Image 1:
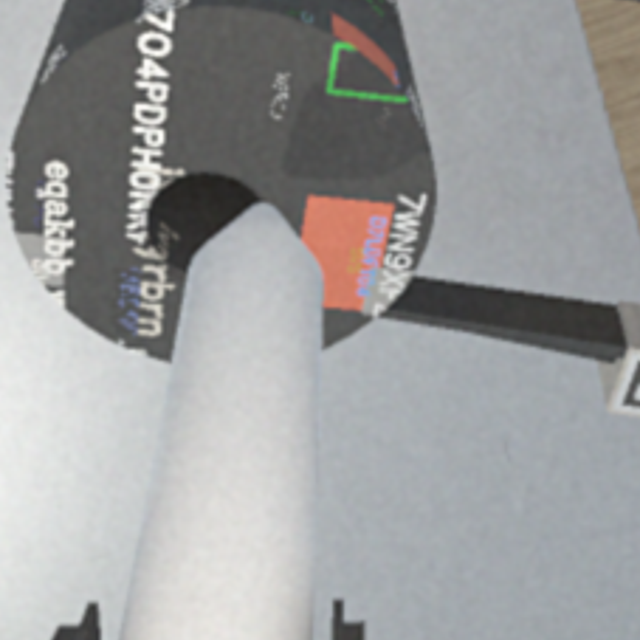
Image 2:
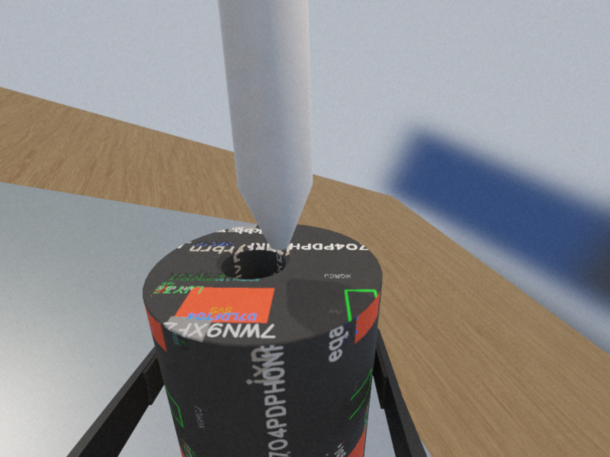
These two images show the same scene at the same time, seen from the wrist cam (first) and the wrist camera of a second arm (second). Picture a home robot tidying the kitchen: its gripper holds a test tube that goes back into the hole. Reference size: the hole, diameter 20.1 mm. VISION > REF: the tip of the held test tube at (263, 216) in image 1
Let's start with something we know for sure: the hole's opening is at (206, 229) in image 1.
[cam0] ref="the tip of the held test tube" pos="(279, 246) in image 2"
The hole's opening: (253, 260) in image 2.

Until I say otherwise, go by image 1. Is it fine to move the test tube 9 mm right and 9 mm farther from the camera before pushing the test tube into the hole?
Not yet. That move goes the wrong way. Tilt the test tube's rear end 3° right, pivoting on its tip. Move the test tube 9 mm left and 9 mm farther from the camera. Then guide it straight in.
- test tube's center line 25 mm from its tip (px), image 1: (252, 319)
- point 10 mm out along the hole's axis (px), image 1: (203, 265)
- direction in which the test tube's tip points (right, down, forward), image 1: [-0.01, -0.58, 0.82]
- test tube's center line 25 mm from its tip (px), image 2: (273, 153)
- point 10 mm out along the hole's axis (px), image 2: (251, 230)
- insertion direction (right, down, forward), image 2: [0.00, 0.92, 0.39]
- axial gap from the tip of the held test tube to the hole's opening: 9 mm
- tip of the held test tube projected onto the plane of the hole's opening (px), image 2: (280, 274)
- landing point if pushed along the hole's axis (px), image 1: (263, 186)
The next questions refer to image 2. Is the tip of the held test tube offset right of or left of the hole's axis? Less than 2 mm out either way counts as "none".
right
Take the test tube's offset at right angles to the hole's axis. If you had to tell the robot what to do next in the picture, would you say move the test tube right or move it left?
I'd say move it left.
